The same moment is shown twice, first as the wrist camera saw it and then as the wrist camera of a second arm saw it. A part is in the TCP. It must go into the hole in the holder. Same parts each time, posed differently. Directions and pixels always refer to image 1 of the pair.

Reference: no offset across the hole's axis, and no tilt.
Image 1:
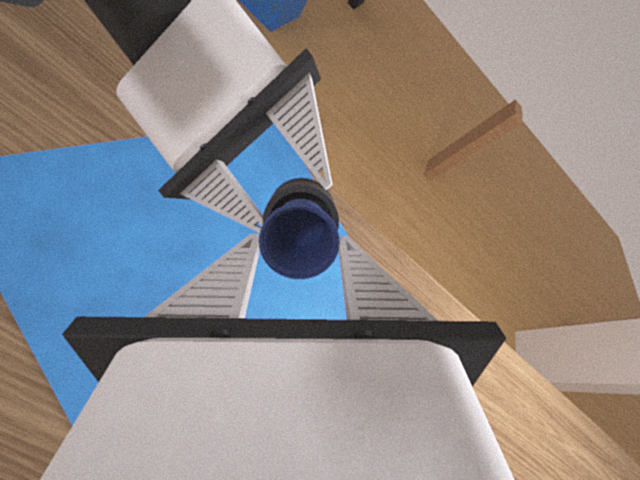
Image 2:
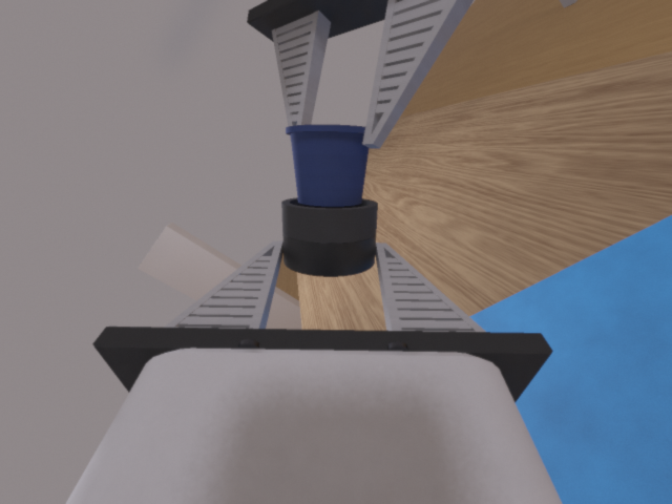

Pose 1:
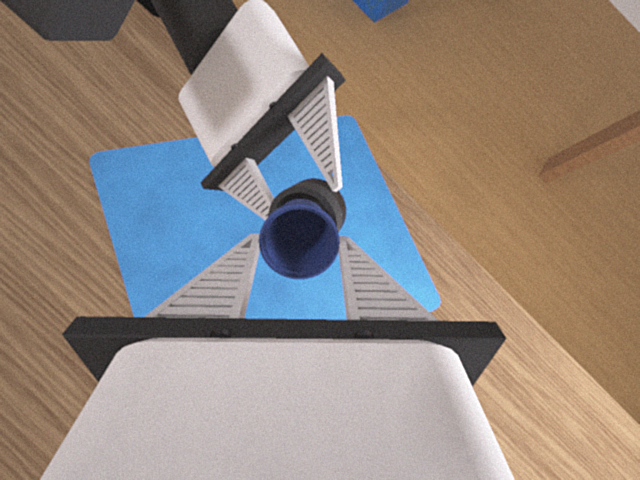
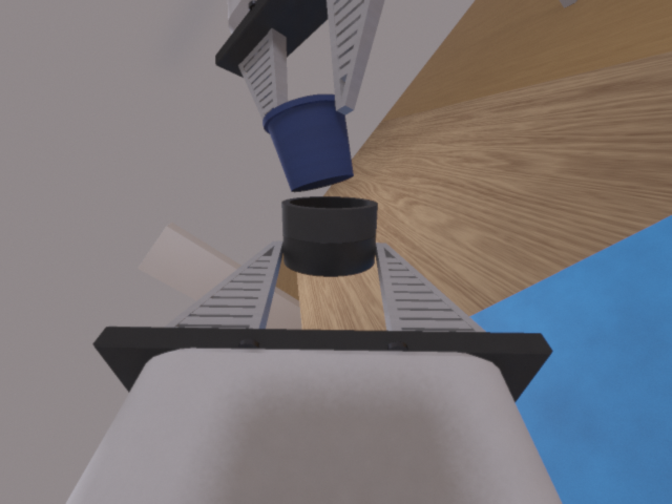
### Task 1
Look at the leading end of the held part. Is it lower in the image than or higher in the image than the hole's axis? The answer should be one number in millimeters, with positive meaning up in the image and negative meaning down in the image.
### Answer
1.8
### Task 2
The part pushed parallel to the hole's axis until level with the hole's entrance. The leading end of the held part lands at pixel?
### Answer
[305, 219]

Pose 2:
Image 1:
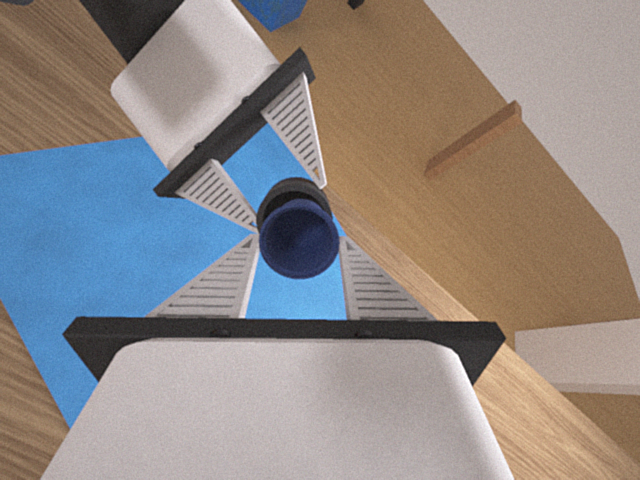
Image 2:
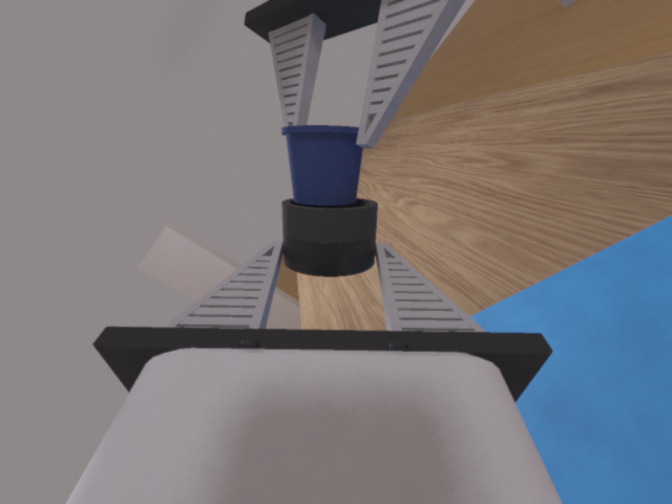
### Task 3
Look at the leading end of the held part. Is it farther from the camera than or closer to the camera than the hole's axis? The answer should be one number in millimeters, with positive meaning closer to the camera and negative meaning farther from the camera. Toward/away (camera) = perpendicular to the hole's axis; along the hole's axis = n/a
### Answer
-0.1
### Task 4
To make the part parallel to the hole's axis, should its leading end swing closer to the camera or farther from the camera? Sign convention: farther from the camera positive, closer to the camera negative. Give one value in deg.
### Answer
0
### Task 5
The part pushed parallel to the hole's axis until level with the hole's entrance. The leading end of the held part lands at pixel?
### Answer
[301, 223]

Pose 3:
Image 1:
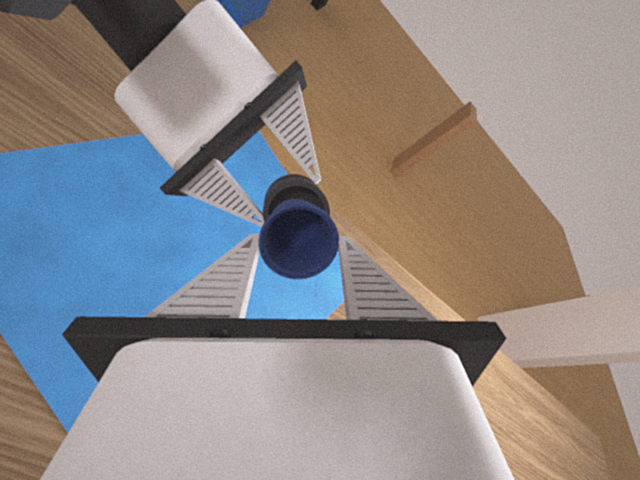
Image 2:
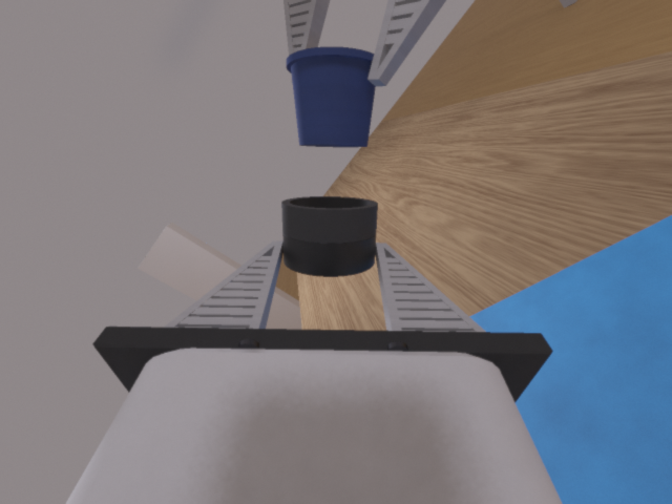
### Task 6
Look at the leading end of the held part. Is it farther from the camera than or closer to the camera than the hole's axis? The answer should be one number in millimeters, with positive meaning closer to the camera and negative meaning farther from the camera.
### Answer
1.4
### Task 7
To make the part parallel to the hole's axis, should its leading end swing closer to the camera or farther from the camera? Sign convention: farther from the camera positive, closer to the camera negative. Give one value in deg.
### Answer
0
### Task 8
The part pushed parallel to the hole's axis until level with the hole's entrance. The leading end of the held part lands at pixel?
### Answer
[292, 212]
